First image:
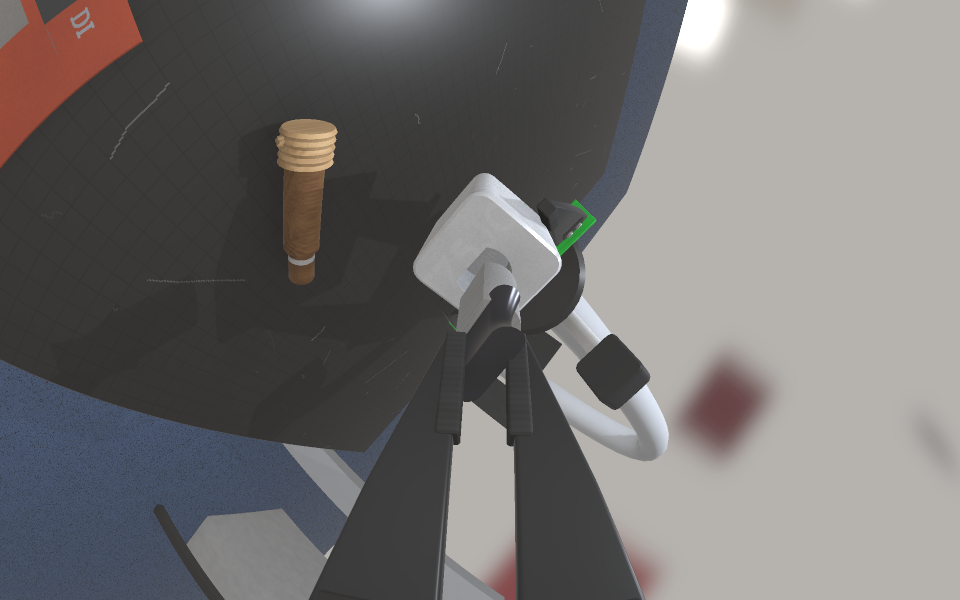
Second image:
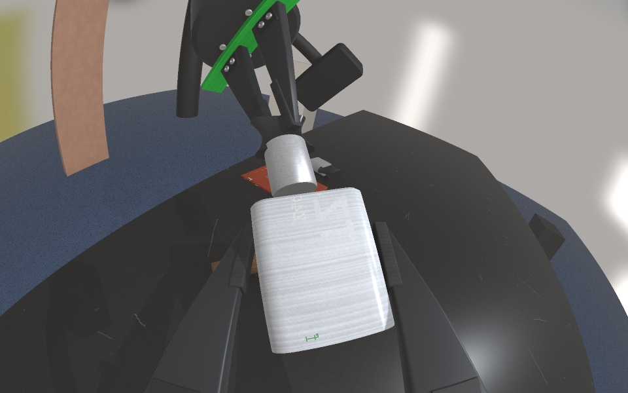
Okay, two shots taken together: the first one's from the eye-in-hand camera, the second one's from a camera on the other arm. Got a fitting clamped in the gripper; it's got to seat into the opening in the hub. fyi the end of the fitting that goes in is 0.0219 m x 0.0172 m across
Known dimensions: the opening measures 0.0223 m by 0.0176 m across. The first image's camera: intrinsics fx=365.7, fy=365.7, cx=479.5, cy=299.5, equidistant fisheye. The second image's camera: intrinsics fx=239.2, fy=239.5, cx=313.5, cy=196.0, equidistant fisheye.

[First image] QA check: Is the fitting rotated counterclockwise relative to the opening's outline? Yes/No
Yes
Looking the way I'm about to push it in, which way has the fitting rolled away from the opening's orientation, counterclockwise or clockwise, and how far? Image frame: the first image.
Counterclockwise, 10°.
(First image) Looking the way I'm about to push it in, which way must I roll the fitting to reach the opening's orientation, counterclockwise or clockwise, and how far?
Clockwise, 10°.
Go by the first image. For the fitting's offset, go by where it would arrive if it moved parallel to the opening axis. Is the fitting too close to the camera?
No.
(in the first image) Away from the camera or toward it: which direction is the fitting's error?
Away from the camera.
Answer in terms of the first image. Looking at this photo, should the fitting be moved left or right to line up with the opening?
It should be moved left.
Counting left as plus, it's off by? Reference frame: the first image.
-1.5 mm
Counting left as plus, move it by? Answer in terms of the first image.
1.5 mm
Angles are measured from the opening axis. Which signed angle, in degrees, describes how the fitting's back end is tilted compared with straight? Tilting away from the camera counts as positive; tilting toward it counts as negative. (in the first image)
+5°
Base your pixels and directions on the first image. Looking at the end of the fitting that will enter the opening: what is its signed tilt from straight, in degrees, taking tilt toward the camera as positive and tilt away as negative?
5°
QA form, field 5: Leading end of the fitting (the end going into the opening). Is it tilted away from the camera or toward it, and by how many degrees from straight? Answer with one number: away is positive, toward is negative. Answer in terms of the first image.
-5°
